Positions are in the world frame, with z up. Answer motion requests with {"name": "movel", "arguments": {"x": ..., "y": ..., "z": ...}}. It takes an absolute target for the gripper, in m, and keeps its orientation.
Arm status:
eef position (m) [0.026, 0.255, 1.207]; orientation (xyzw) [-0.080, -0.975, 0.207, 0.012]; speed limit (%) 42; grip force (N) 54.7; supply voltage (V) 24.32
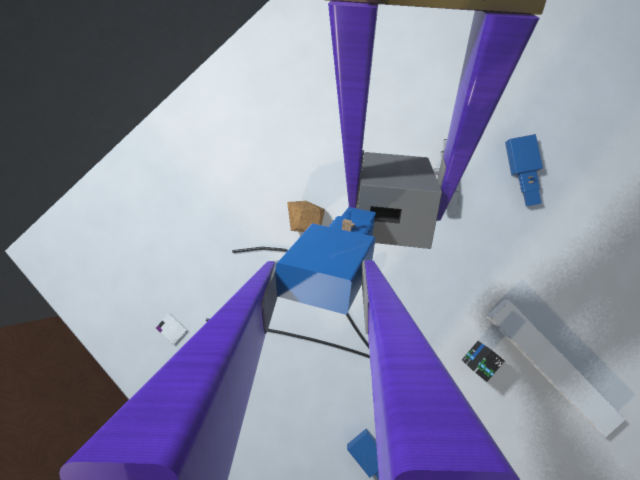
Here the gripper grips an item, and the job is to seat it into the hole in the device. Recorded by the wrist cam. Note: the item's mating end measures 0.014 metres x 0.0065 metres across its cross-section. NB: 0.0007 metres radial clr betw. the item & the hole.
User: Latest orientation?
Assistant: [-0.080, -0.975, 0.207, 0.012]
